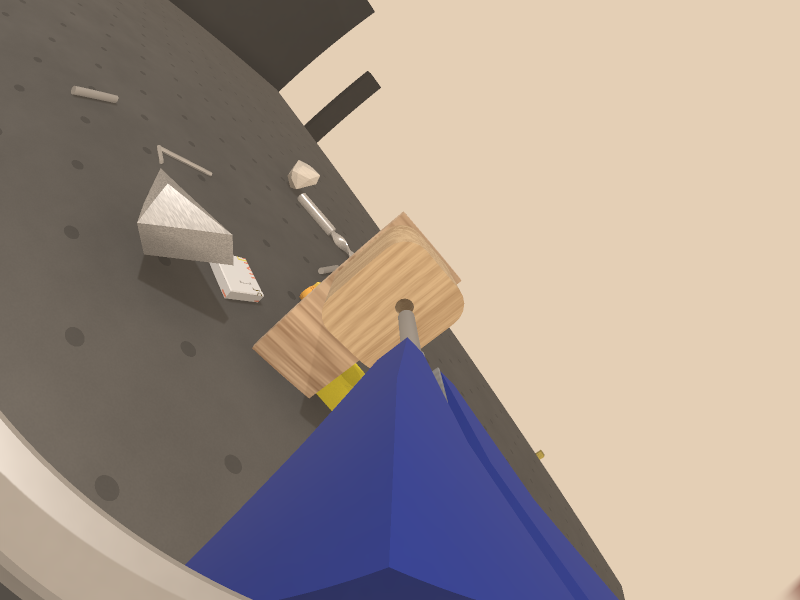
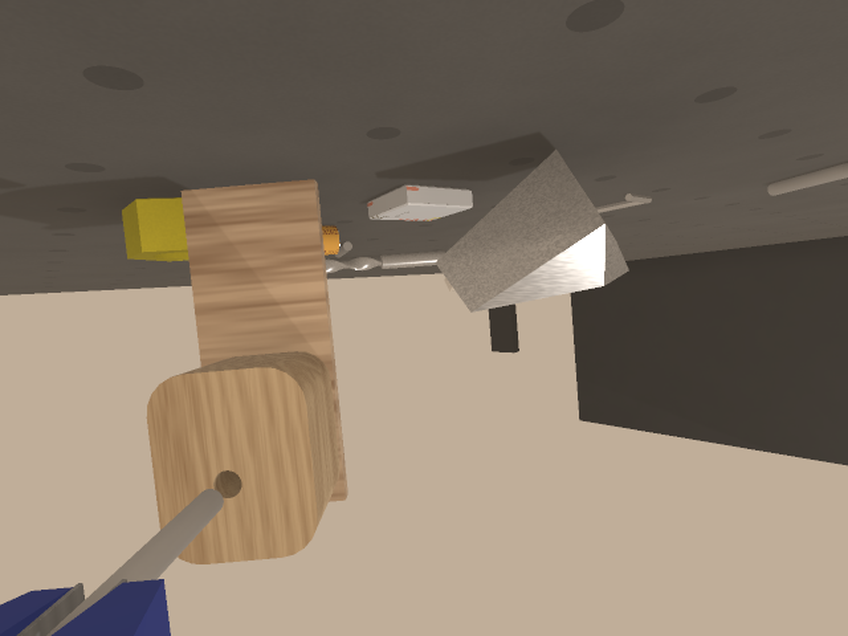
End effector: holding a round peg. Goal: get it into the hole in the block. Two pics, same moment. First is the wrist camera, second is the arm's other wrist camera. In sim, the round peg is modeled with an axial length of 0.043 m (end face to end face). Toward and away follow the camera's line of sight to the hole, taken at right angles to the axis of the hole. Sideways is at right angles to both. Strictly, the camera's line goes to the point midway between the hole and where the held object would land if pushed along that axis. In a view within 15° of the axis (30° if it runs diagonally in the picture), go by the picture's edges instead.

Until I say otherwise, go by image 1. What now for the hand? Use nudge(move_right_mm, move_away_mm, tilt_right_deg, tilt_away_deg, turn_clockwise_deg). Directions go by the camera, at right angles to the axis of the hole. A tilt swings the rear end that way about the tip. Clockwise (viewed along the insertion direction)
nudge(-0.2, 0.0, 0, 0, 0)
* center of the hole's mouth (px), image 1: [404, 307]
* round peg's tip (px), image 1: [406, 317]
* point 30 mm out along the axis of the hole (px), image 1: [409, 347]
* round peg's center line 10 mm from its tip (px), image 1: [408, 330]
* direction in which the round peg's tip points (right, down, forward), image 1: [-0.04, -0.38, 0.92]
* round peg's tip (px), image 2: [210, 501]
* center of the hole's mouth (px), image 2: [227, 484]
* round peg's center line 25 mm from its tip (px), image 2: [144, 567]
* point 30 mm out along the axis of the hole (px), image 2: [158, 553]
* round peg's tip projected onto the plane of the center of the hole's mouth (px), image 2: [227, 485]
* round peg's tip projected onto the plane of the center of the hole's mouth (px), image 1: [405, 307]
